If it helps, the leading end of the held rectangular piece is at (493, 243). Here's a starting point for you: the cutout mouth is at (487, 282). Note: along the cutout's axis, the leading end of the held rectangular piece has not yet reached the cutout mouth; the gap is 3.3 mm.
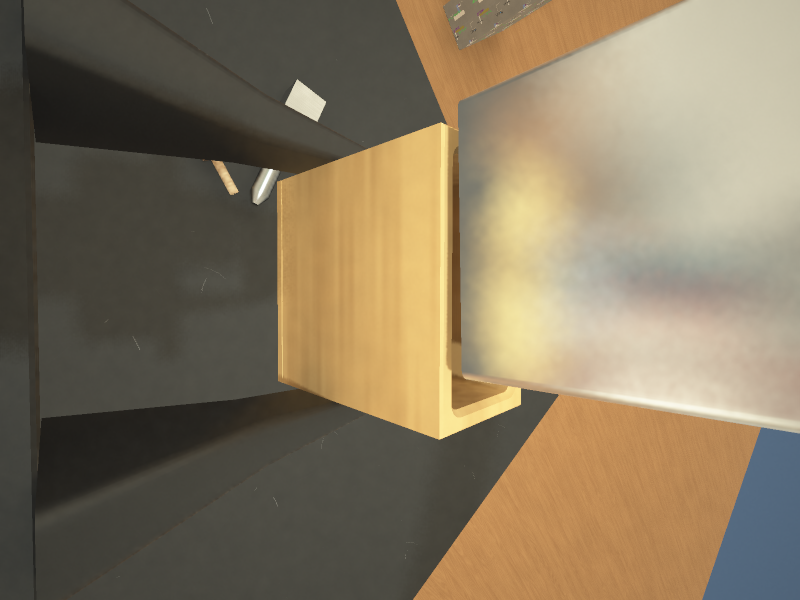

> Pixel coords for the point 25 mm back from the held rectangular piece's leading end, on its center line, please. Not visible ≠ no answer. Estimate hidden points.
(688, 219)
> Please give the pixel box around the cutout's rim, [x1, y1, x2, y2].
[455, 149, 515, 413]
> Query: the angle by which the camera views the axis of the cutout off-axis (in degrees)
57°
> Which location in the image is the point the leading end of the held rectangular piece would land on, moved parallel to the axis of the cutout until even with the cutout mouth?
(475, 244)
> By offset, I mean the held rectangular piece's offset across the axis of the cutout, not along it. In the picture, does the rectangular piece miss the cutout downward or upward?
It misses upward in the picture.
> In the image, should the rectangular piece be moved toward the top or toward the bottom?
Bottom
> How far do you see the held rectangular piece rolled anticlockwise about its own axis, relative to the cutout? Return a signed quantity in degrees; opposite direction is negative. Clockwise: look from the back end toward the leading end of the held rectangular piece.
-1
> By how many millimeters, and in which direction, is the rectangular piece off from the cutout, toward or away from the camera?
3.3 mm toward the camera
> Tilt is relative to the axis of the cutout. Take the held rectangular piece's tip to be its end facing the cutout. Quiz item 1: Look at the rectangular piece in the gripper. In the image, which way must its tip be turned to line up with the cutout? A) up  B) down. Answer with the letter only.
A
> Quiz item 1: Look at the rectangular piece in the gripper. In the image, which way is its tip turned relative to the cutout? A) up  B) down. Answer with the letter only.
B
